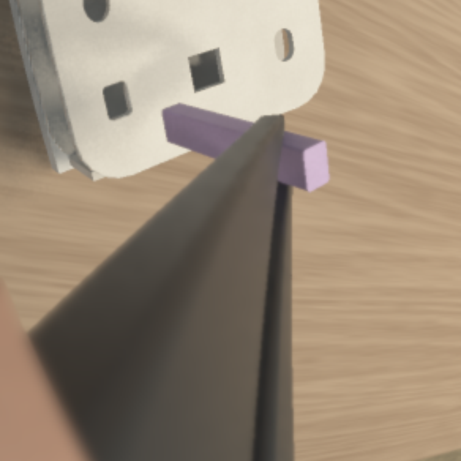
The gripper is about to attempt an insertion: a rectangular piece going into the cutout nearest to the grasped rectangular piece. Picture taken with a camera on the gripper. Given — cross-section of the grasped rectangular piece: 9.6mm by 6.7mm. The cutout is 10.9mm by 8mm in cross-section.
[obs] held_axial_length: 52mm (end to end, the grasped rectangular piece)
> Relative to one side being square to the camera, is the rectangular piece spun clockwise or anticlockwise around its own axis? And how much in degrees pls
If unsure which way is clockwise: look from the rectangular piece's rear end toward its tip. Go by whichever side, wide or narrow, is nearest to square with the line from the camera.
Anticlockwise, 33 degrees
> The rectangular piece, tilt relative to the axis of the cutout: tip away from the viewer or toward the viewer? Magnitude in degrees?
Toward, 5 degrees
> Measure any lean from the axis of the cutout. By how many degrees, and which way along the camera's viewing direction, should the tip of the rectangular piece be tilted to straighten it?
5° away from the camera
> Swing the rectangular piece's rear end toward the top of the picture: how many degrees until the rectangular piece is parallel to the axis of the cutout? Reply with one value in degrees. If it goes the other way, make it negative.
-2
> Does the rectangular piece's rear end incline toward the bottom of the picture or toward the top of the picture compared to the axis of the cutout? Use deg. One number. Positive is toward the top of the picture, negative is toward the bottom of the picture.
2
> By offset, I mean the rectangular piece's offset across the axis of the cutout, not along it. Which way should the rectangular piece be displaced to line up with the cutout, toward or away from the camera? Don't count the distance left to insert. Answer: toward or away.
toward
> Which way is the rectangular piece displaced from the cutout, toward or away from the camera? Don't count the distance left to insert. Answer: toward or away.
away
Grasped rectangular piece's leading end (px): [174, 122]
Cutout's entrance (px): [117, 101]
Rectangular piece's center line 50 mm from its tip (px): [308, 163]
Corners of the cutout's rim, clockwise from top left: [101, 88], [125, 80], [132, 113], [109, 121]
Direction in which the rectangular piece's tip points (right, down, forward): [-0.74, -0.22, 0.63]
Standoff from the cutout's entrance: 31.6 mm
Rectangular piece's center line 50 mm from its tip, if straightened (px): [292, 165]
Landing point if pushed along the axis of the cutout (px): [125, 104]
